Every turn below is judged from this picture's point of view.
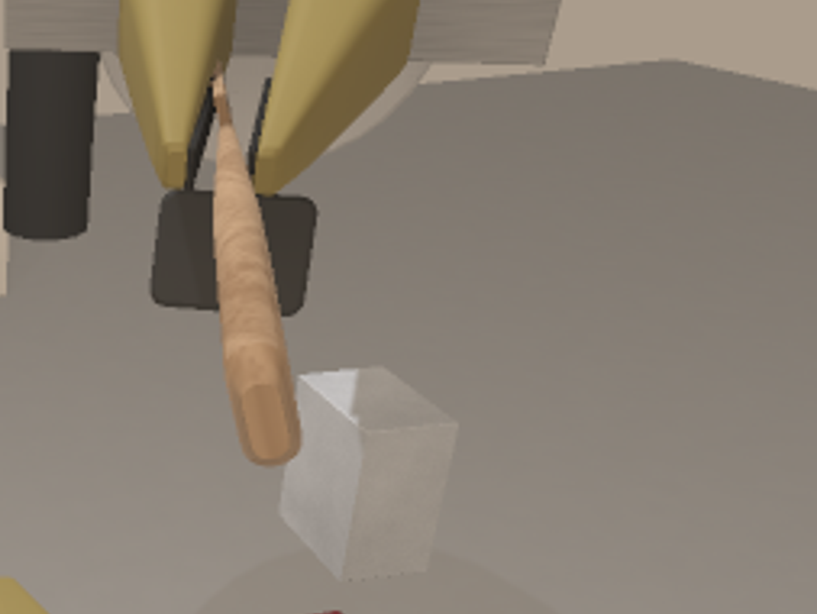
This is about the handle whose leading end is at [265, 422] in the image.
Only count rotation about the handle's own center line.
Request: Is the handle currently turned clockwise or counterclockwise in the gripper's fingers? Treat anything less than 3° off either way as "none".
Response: Counterclockwise
